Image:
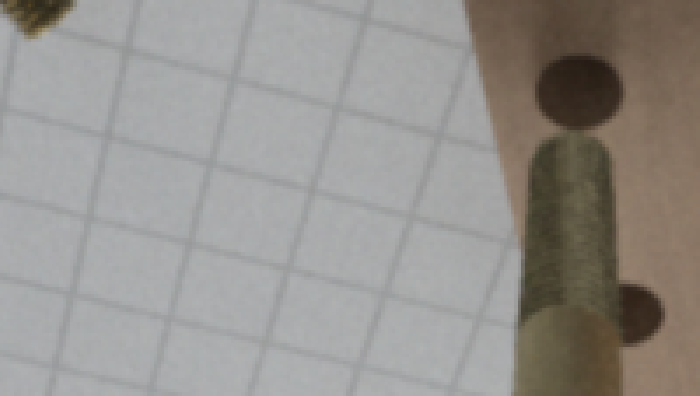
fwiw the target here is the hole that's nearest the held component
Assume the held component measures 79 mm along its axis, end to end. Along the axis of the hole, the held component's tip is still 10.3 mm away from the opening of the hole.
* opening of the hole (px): (579, 92)
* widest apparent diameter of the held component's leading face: 84 px
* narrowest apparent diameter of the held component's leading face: 74 px

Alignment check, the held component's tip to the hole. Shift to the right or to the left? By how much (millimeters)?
1.2 mm right
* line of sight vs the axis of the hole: 32 deg
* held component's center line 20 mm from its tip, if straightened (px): (572, 259)

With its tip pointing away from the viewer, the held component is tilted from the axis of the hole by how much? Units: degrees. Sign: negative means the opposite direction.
6

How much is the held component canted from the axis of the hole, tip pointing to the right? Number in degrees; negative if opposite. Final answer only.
1
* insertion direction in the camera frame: [0.00, -0.43, 0.90]
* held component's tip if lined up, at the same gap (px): (580, 133)
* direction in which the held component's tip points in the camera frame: [0.02, -0.33, 0.94]

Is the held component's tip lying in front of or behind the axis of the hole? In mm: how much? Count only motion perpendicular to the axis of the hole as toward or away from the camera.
5.5 mm behind
